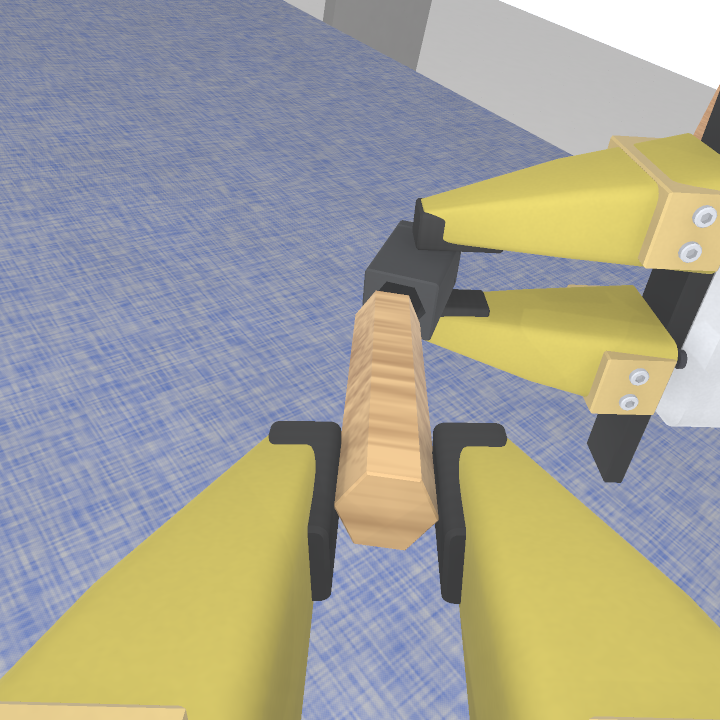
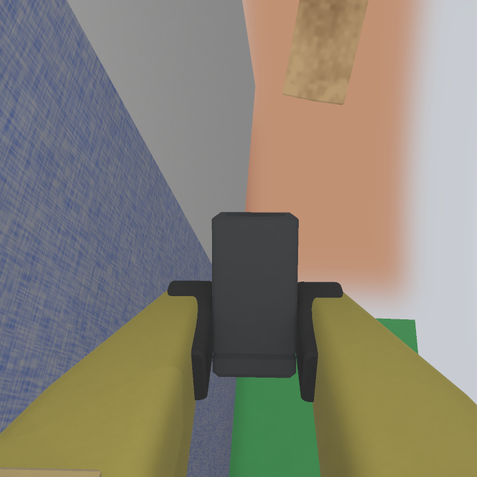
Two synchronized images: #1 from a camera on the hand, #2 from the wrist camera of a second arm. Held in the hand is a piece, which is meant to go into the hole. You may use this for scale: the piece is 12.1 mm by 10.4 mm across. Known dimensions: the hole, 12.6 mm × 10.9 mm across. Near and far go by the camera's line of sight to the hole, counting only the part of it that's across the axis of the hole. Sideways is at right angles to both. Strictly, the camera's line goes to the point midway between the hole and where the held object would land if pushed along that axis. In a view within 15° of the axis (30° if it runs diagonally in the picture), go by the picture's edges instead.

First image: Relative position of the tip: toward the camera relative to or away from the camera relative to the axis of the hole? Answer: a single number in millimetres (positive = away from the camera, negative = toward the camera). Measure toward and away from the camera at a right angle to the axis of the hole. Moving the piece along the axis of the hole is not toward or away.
-10
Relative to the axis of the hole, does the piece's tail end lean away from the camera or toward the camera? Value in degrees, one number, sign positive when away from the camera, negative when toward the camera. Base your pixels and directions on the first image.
-14
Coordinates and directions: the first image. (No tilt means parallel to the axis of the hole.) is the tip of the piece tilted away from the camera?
yes
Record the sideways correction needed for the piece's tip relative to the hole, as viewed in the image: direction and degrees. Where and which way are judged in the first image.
Right, 11°
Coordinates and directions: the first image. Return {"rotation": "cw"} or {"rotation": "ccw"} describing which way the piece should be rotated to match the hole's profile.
{"rotation": "ccw"}
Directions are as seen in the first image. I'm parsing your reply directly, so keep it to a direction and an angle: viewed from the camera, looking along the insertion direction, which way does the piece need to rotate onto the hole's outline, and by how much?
counterclockwise 3°
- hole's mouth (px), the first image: (398, 306)
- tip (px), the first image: (387, 318)
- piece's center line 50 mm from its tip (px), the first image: (386, 491)
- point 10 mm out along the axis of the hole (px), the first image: (384, 329)
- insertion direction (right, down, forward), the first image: [0.31, -0.55, 0.77]
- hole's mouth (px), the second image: (255, 214)
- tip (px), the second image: (311, 98)
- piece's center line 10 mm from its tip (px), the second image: (324, 36)
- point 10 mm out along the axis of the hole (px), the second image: (255, 160)
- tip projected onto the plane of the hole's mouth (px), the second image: (309, 215)
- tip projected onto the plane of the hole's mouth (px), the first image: (415, 269)
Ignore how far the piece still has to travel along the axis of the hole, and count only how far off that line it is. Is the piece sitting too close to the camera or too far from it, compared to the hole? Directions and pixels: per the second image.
Too close
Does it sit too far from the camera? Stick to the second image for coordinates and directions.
No.
